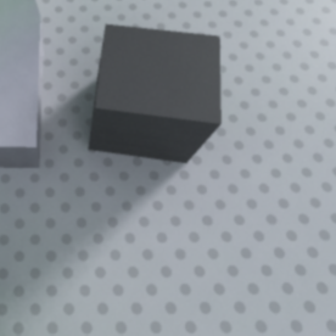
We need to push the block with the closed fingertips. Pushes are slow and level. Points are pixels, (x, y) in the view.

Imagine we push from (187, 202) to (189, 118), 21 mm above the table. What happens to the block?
It slides, and turns counterclockwise by about 30° (seen from above).

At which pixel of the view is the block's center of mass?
(148, 97)

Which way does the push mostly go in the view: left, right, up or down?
up
